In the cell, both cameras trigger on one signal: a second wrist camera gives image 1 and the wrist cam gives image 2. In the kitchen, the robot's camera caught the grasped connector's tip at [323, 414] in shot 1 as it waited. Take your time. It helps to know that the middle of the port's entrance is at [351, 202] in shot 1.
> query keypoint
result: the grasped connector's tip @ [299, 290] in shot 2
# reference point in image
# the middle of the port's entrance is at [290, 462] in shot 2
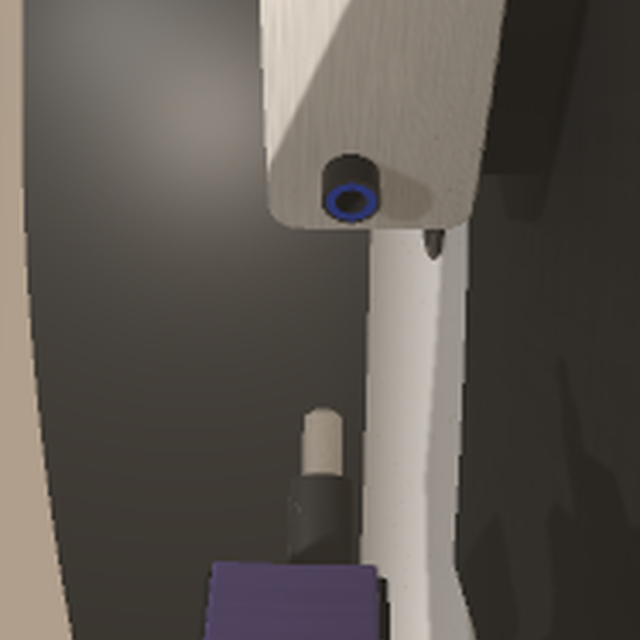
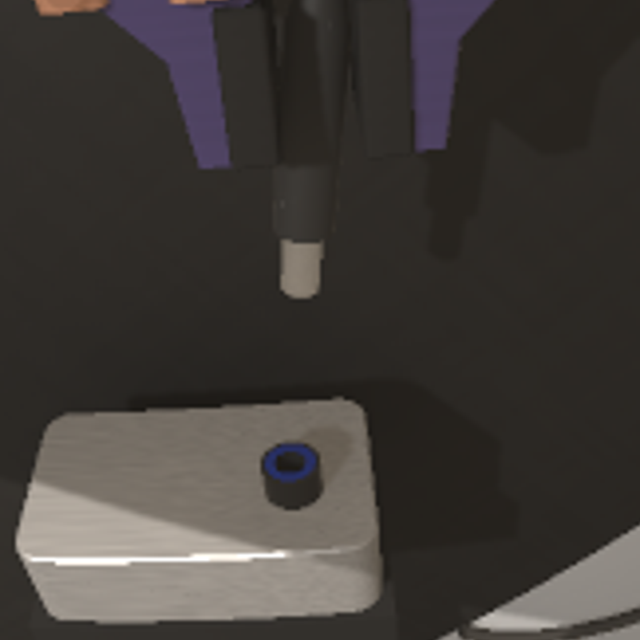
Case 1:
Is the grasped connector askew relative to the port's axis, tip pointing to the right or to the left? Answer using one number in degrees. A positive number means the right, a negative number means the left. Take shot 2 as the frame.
-8
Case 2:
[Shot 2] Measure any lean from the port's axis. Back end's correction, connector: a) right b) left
b
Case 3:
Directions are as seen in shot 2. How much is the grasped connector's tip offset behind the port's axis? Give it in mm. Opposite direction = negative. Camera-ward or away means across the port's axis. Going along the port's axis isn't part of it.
-5
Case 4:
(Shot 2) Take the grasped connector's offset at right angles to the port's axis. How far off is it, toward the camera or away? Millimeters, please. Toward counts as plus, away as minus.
+5 mm
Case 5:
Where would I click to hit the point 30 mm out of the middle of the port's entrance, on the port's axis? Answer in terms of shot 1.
[353, 337]
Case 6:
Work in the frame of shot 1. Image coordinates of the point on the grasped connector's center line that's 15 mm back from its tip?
[321, 509]
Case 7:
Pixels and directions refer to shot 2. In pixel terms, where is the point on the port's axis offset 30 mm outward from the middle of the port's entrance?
[271, 331]
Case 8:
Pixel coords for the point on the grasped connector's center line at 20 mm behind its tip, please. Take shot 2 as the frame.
[307, 170]
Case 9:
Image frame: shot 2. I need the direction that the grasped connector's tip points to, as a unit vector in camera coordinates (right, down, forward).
[-0.08, 0.90, 0.42]
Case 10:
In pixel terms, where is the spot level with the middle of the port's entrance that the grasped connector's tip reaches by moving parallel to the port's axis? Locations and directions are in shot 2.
[321, 477]
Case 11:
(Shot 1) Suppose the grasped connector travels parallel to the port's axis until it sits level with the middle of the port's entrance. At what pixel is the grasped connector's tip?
[326, 222]
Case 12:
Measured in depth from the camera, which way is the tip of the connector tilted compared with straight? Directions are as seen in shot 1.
Toward the camera
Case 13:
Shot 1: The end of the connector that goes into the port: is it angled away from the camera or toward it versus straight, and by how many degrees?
Toward the camera, 8°
